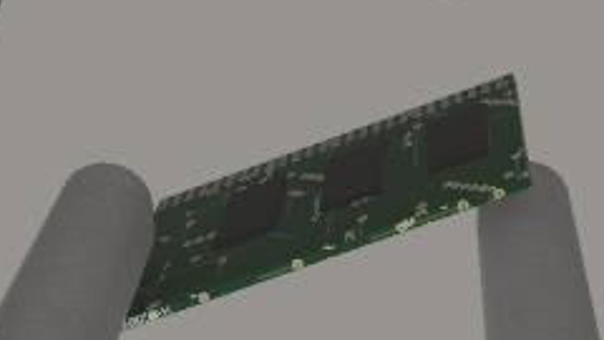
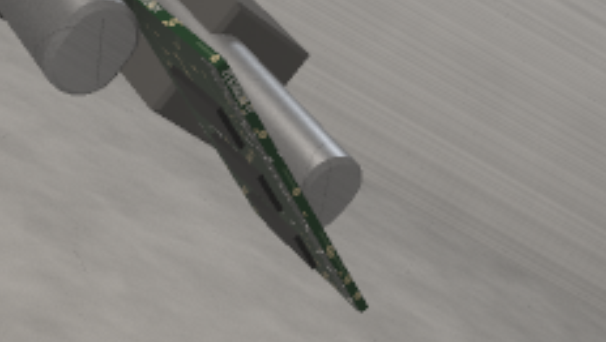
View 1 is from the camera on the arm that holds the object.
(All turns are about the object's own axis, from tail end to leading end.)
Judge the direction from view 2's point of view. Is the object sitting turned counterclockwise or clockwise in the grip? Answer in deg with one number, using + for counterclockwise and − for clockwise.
-21
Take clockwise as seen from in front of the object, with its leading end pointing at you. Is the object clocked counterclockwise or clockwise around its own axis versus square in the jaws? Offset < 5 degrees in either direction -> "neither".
Clockwise
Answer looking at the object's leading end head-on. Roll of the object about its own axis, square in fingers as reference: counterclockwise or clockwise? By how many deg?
21 degrees clockwise
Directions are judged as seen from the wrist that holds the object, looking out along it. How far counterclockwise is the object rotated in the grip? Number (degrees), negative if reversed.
21
